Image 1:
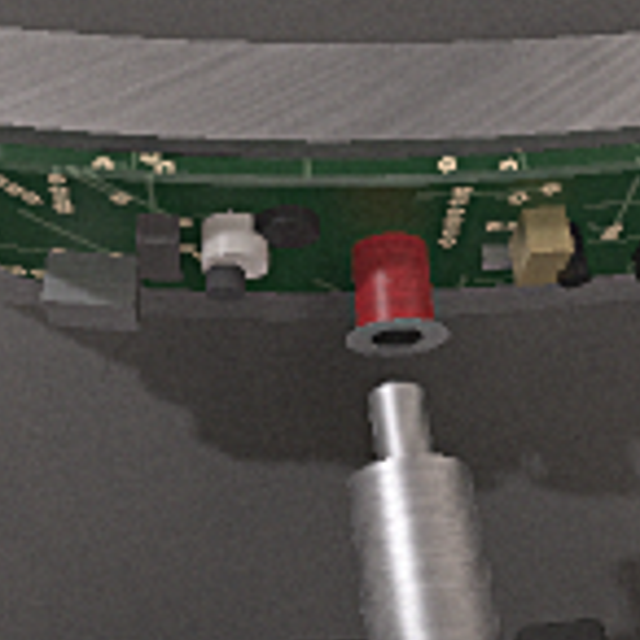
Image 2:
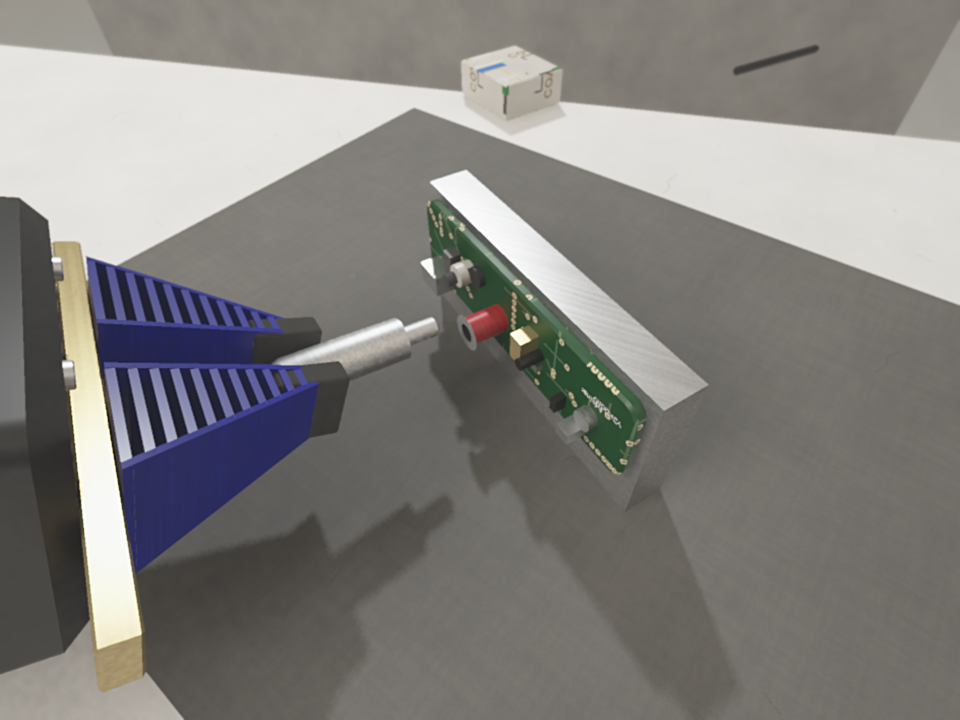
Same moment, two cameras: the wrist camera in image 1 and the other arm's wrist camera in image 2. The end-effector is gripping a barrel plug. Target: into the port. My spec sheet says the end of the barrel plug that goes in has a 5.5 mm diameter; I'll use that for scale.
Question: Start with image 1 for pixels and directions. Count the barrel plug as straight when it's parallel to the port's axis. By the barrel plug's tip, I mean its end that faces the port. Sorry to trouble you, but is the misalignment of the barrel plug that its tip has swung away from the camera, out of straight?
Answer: Yes
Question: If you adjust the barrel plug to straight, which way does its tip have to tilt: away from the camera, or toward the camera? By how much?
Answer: Toward the camera, 6 degrees
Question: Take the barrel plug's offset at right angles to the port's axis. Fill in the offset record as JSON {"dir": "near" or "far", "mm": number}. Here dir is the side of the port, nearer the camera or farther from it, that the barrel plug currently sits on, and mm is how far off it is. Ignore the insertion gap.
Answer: {"dir": "near", "mm": 6.6}
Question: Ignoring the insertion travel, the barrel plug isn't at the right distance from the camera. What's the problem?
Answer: It's too close to the camera.
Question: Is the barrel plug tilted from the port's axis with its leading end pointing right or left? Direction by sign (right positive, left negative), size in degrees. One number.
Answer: -3
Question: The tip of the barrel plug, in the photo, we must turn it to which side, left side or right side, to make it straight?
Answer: right
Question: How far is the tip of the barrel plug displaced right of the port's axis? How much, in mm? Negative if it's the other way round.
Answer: -0.7
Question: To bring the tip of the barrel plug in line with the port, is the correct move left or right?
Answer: right
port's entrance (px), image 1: [397, 337]
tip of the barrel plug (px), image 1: [394, 388]
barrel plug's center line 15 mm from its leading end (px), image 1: [413, 512]
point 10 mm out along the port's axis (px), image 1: [404, 415]
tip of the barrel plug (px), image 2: [436, 325]
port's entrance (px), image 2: [466, 332]
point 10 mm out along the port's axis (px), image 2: [436, 346]
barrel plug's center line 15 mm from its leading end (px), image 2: [387, 343]
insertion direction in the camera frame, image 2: [0.85, -0.39, 0.35]
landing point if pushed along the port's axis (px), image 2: [463, 314]
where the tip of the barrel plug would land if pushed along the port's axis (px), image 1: [388, 316]
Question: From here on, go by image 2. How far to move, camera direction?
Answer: 3.8 mm away from the camera.
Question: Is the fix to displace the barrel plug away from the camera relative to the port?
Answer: Yes
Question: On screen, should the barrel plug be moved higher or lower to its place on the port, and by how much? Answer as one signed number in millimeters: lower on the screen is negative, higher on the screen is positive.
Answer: -5.4 mm
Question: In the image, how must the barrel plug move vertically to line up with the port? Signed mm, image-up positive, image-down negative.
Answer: -5.4 mm
